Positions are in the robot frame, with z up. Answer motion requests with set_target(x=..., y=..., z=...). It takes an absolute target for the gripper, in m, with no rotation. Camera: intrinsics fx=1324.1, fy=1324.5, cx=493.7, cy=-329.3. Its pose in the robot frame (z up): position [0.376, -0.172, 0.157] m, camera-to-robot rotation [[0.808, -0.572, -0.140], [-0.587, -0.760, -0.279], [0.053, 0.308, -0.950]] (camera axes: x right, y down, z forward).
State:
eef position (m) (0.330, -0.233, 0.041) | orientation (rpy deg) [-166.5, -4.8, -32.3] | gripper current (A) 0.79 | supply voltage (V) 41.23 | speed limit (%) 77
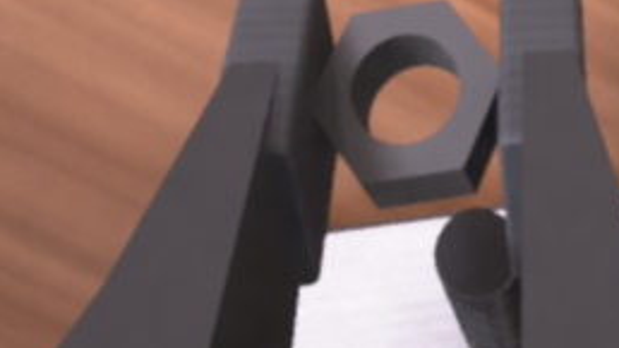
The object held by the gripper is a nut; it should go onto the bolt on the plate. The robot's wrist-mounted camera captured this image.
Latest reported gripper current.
0.79 A

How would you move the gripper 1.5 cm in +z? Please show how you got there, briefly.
Now at (0.330, -0.233, 0.041)
Move by (0.000, 0.000, 0.015)
x: 0.330 + 0.000 = 0.330
y: -0.233 + 0.000 = -0.233
z: 0.041 + 0.015 = 0.056
So: set_target(x=0.330, y=-0.233, z=0.056)
